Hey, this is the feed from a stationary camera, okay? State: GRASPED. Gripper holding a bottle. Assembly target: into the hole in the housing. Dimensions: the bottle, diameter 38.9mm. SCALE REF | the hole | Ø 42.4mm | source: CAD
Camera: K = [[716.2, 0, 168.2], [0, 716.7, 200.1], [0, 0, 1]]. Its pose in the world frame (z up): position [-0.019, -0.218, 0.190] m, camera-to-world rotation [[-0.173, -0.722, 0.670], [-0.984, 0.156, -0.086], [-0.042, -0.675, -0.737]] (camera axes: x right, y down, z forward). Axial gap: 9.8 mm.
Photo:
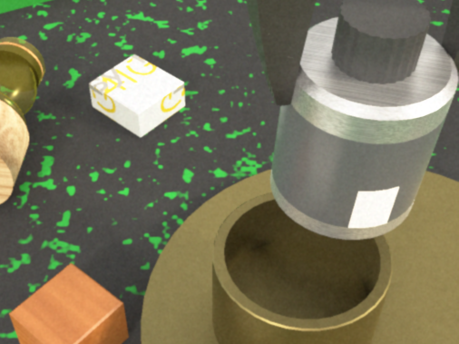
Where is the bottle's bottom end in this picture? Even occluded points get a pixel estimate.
(339, 189)
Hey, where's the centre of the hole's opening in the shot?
(301, 253)
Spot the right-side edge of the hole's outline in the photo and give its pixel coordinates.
(380, 268)
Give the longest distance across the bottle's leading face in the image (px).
128 px
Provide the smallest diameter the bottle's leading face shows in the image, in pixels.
89 px
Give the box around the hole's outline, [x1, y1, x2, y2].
[224, 197, 380, 318]
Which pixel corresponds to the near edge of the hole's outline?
(289, 317)
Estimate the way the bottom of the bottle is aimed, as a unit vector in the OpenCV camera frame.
[0.00, 0.67, 0.74]
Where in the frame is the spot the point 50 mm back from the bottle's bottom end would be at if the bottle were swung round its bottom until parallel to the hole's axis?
(369, 37)
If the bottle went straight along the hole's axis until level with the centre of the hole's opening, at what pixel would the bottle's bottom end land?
(335, 213)
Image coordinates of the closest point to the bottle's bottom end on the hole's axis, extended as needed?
(304, 230)
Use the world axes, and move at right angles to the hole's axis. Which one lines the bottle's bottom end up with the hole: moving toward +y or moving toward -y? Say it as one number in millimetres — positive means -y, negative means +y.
-13.8
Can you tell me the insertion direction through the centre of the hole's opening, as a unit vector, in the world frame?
[0.00, 0.00, -1.00]
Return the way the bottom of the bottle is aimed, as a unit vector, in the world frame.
[0.01, 0.04, -1.00]
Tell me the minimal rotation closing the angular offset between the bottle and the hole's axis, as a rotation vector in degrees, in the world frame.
[-2, 1, 0]
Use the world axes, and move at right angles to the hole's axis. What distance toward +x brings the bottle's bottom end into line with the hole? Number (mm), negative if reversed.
-12.2
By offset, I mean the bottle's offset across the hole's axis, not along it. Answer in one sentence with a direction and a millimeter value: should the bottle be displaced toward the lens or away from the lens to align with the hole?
It should be displaced 17.0 mm toward the lens.
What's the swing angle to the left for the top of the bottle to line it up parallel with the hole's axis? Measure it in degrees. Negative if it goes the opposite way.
+2.3
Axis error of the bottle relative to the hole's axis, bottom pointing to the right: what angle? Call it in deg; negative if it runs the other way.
-2.3
